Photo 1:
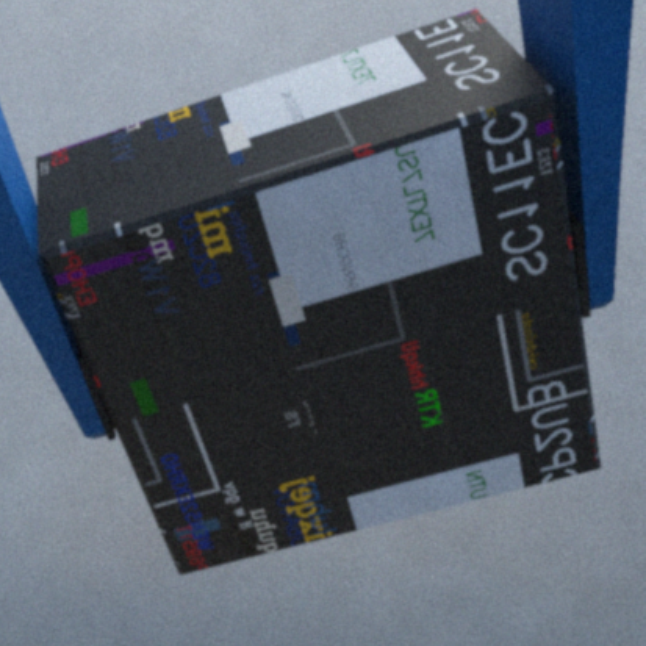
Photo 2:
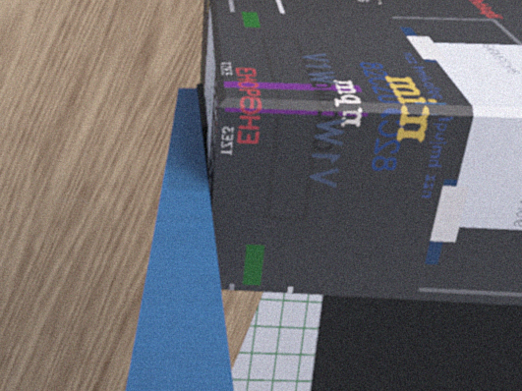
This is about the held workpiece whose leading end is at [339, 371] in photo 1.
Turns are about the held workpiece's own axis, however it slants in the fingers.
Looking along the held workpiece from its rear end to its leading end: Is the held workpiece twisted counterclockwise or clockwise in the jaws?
Clockwise
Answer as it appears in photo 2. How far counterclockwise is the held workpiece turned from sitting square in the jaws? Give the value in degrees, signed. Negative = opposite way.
-1.9
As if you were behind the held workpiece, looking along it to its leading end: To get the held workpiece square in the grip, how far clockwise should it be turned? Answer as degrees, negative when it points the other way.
-1.9
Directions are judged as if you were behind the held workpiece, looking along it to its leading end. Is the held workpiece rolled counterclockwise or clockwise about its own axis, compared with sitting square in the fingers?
Clockwise
